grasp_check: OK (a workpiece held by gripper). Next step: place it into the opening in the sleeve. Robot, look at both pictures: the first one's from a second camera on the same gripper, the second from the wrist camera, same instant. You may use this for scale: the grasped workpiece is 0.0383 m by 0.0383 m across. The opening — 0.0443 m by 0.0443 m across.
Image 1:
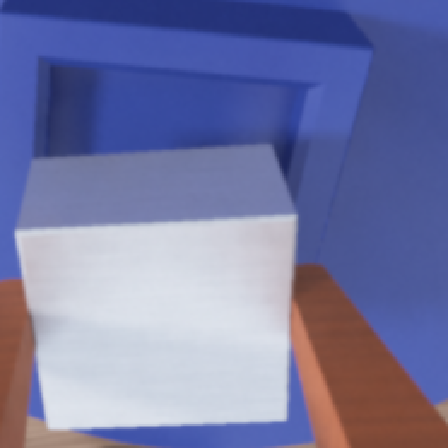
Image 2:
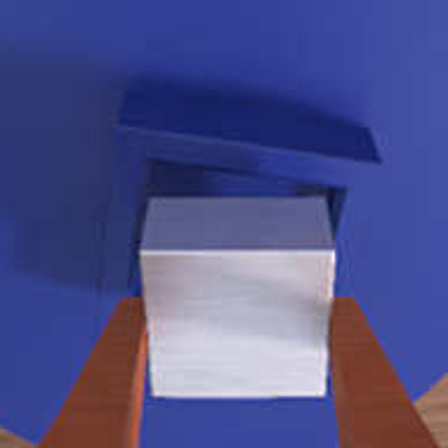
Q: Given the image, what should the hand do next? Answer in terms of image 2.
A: Roll the workpiece 10° clockwise, as seen from its back end. Move the workpiece 4 mm away from the camera. Then slide it straight in.
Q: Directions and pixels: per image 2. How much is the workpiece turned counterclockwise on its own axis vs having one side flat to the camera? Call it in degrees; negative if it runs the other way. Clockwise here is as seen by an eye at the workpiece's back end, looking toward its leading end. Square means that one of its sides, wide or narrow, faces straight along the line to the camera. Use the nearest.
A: 0
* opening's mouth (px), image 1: (163, 194)
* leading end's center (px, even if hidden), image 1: (156, 249)
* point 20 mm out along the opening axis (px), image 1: (166, 256)
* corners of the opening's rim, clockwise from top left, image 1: (48, 68), (310, 93), (260, 302), (37, 281)
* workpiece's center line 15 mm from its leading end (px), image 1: (159, 302)
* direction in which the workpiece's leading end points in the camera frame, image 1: [0.03, -0.51, 0.86]
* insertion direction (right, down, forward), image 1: [0.05, -0.50, 0.86]
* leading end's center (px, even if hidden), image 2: (237, 269)
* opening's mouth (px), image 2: (229, 258)
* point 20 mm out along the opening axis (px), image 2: (230, 307)
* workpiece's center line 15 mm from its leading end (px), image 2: (237, 308)
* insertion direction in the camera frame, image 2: [-0.03, -0.46, 0.89]
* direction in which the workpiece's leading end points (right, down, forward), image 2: [-0.01, -0.46, 0.89]
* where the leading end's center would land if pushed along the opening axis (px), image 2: (236, 243)
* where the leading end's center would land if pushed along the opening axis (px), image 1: (155, 215)
